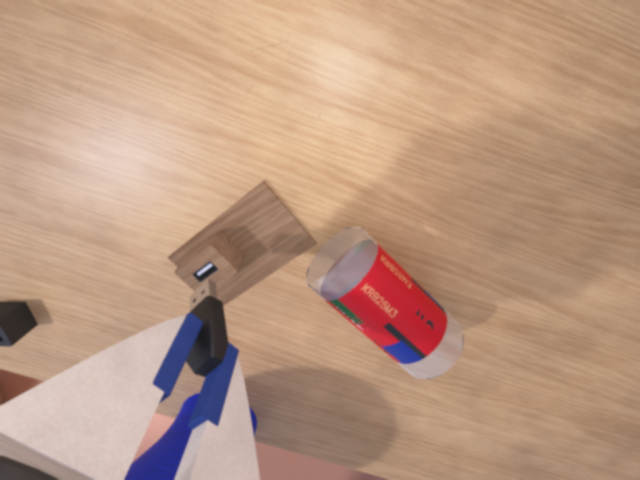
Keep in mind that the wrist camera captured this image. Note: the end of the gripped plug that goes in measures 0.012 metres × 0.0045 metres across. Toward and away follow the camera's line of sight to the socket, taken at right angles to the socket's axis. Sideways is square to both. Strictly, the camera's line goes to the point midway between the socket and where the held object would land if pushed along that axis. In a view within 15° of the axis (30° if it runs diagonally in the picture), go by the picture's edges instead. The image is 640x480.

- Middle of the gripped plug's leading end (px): (202, 289)
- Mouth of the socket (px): (205, 271)
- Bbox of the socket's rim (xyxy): [192, 261, 217, 281]
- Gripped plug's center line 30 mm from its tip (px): (206, 344)
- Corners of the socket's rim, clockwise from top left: (192, 274), (210, 261), (217, 269), (200, 281)
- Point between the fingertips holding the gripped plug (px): (209, 336)
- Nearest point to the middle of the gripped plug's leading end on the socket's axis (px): (190, 293)
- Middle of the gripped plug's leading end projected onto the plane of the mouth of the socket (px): (216, 268)
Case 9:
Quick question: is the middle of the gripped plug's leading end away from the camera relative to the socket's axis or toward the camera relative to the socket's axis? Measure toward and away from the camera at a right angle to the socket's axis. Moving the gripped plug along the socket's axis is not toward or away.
Toward
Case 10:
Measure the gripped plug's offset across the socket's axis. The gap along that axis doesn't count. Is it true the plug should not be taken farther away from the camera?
No
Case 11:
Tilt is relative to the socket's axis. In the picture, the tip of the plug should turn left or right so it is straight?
right
